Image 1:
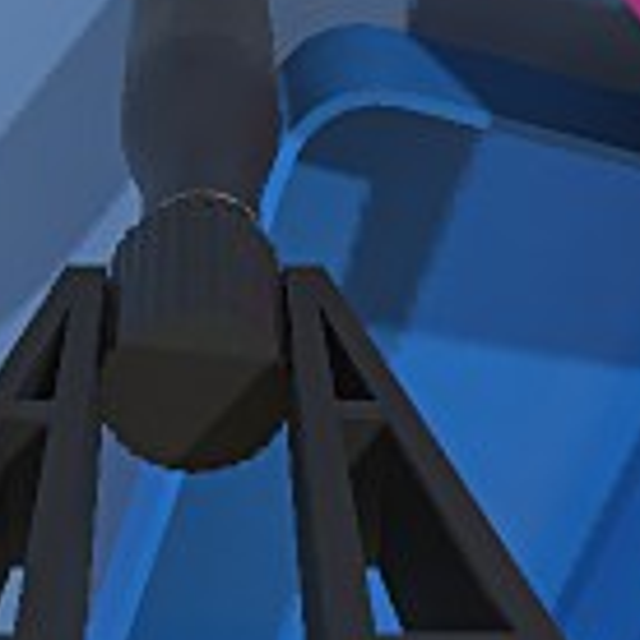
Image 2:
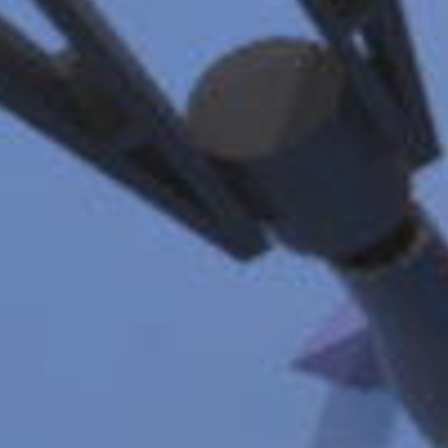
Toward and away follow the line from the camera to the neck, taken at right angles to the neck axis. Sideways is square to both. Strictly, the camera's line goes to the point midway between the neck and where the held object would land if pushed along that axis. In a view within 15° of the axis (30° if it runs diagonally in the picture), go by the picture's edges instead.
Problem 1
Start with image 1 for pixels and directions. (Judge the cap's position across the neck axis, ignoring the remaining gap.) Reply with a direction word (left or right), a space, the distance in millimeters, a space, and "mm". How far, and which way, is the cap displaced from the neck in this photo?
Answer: left 0.8 mm

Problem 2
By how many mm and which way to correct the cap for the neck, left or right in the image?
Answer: 0.8 mm right
